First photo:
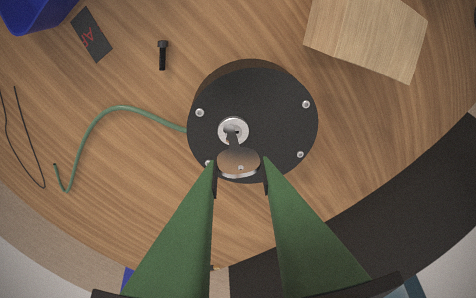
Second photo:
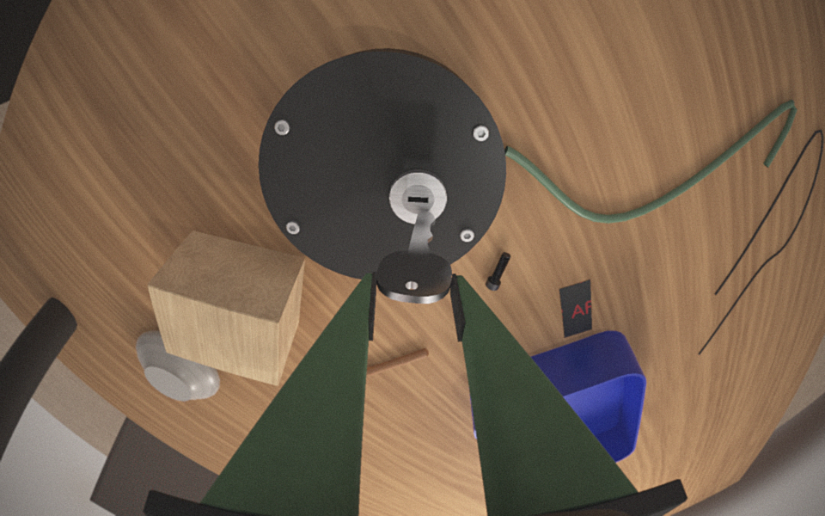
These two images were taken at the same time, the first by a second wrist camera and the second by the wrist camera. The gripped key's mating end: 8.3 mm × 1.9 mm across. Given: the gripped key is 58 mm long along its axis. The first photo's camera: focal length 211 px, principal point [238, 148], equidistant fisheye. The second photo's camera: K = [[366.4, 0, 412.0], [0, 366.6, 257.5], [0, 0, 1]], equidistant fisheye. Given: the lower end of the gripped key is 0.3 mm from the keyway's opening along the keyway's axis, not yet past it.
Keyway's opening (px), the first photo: [233, 132]
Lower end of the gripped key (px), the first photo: [227, 125]
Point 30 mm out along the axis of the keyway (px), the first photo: [235, 154]
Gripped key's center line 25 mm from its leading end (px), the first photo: [232, 143]
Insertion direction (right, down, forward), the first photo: [-0.07, -0.57, 0.82]
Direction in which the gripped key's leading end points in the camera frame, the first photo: [-0.19, -0.56, 0.81]
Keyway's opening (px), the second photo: [418, 199]
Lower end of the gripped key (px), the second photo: [427, 213]
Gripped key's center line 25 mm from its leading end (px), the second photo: [421, 243]
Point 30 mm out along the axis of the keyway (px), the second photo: [418, 235]
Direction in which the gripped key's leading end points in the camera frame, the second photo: [0.13, -0.56, 0.82]
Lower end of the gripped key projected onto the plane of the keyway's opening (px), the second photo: [427, 213]
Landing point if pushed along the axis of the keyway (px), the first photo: [227, 125]
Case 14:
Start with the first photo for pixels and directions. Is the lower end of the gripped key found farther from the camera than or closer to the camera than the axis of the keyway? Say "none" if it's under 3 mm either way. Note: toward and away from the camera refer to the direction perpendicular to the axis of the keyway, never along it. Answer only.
Closer
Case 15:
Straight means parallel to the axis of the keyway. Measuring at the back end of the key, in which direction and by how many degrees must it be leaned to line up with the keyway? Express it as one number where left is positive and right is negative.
+7°
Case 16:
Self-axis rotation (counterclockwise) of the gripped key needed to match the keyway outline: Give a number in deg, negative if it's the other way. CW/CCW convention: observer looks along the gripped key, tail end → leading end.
0
